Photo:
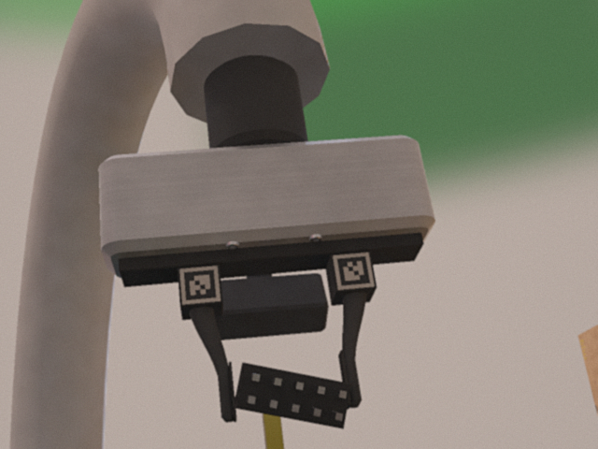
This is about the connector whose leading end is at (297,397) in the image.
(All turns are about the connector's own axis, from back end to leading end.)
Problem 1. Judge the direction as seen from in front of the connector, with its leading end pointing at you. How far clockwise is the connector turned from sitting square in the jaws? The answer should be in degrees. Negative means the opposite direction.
16.8

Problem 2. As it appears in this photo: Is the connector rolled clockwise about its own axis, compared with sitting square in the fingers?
yes

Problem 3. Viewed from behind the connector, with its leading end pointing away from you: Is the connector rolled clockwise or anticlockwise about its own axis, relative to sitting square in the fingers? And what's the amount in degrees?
anticlockwise, 16.8 degrees

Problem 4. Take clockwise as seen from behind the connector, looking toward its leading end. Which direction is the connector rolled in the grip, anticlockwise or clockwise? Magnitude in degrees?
anticlockwise, 16.8 degrees
